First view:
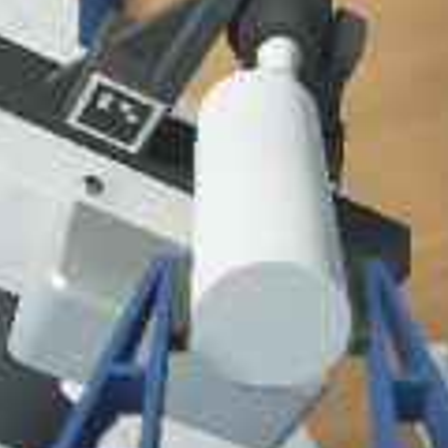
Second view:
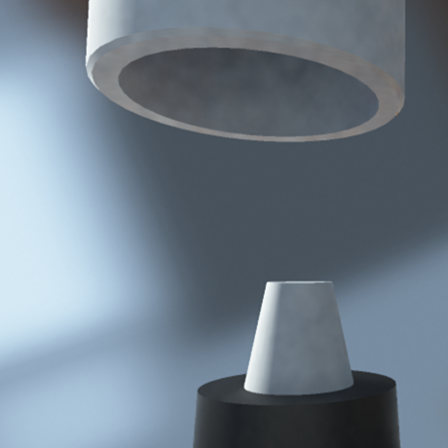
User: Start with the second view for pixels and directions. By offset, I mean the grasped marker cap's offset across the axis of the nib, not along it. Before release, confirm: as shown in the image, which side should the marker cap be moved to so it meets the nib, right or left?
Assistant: Right
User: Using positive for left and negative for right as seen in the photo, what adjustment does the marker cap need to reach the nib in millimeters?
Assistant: -3.0 mm
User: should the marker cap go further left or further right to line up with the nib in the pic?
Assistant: further right
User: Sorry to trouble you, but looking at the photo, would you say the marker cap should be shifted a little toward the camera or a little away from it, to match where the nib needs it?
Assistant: away
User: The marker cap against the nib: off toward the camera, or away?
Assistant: toward the camera
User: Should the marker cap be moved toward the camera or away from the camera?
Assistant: away from the camera
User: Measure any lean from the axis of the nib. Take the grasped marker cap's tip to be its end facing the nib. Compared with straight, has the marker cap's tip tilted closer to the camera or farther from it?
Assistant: Closer to the camera.
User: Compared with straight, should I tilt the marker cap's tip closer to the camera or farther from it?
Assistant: Farther from the camera.
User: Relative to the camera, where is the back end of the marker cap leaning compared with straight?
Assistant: Away from the camera
